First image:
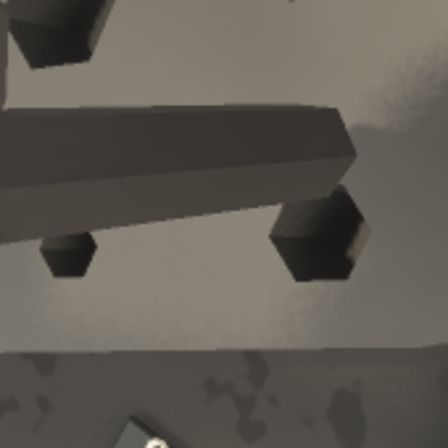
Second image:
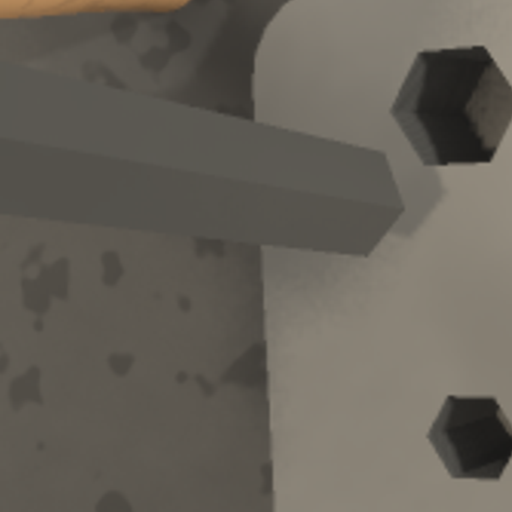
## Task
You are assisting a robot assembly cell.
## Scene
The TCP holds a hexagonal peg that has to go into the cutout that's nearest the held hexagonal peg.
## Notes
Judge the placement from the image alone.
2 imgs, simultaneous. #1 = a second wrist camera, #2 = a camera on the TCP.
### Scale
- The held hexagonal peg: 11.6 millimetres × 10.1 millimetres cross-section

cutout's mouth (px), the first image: (319, 233)
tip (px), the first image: (308, 150)
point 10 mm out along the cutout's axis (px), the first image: (285, 232)
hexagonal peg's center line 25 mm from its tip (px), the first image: (209, 158)
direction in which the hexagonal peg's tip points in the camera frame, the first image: [0.58, -0.06, 0.81]
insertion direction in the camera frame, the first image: [0.58, 0.02, 0.81]
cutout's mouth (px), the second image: (454, 106)
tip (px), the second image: (347, 200)
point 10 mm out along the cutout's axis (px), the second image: (417, 103)
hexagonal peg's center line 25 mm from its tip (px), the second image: (230, 179)
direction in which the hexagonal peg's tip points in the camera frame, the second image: [0.60, 0.10, 0.80]
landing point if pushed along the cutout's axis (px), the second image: (405, 198)
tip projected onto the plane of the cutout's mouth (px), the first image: (358, 156)
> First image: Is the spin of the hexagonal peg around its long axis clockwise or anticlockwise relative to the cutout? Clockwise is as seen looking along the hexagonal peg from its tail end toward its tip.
clockwise
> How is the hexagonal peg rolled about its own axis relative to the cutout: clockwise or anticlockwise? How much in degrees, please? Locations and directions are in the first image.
clockwise, 11°
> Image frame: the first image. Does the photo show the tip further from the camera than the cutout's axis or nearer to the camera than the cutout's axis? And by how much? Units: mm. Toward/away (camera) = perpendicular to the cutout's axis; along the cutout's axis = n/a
nearer, 4.3 mm
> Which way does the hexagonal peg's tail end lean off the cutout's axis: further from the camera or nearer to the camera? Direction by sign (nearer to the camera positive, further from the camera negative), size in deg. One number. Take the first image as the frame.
0
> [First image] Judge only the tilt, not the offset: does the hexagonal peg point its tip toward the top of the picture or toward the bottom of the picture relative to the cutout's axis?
up
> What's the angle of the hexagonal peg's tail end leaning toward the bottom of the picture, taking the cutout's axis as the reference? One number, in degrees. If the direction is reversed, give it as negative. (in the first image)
+5
